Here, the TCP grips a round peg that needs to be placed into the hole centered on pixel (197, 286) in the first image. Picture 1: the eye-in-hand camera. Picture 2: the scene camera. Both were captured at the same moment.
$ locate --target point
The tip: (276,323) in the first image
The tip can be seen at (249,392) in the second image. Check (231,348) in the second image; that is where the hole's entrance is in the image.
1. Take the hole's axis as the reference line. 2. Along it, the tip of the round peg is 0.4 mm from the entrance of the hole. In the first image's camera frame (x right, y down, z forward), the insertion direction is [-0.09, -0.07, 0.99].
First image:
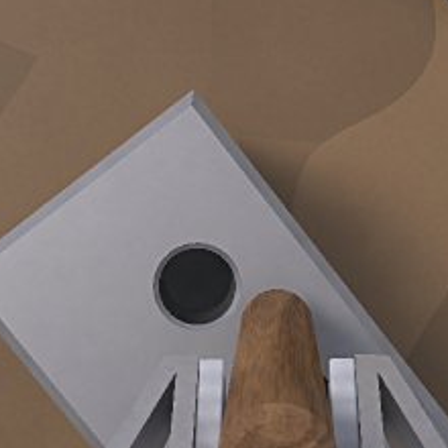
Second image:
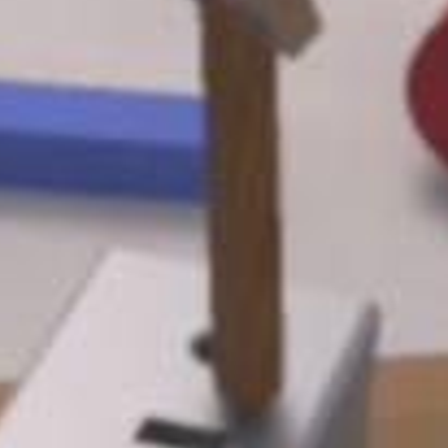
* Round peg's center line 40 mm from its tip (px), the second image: (239,77)
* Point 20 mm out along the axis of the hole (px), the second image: (242,198)

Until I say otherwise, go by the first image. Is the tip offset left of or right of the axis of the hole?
Right
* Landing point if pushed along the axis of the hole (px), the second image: (248,395)

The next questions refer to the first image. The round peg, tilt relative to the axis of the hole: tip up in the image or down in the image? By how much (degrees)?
Up, 4 degrees

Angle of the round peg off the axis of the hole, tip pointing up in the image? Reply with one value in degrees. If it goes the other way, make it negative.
4
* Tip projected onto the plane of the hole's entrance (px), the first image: (276,323)
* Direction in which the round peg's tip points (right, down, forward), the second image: [0.02, 0.85, 0.52]

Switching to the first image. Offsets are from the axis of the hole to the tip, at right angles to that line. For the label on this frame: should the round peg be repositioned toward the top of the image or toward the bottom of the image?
Top

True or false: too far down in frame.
True

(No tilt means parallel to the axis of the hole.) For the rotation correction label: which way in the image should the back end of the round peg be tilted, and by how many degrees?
Right, 3°

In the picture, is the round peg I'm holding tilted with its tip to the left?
No
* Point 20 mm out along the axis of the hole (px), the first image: (196,295)
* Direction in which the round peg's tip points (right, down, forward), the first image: [-0.04, -0.15, 0.99]
